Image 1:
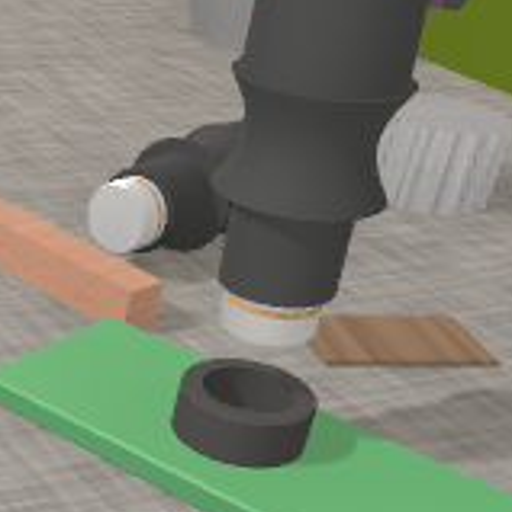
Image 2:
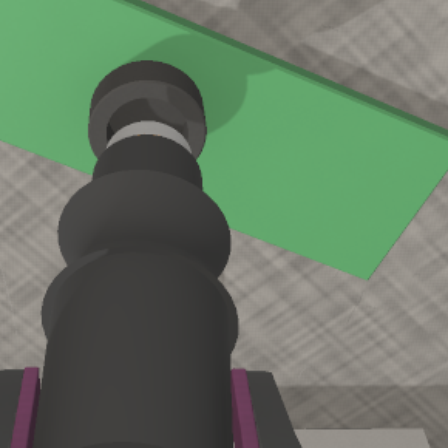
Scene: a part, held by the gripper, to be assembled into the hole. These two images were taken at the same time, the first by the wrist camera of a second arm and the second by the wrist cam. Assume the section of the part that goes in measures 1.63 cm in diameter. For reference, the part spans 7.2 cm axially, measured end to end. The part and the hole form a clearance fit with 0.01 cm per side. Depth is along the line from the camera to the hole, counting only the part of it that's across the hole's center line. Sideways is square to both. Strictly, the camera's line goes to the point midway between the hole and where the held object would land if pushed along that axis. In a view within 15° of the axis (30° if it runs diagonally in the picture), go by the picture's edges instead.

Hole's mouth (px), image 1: [249, 389]
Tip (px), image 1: [267, 326]
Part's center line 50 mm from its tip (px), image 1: [334, 27]
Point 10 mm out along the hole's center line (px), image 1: [263, 339]
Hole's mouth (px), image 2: [147, 133]
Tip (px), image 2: [148, 156]
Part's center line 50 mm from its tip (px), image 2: [137, 362]
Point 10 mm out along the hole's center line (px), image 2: [147, 161]
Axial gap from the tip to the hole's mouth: 11.6 mm
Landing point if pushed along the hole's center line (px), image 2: [147, 124]
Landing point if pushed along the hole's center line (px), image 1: [251, 384]

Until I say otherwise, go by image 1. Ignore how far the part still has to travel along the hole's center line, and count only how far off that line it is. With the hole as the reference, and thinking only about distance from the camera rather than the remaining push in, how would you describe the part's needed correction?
Closer to the camera

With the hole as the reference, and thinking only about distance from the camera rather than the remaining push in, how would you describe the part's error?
Further from the camera than the target

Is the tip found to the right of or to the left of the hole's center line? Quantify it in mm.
Right, 0.1 mm
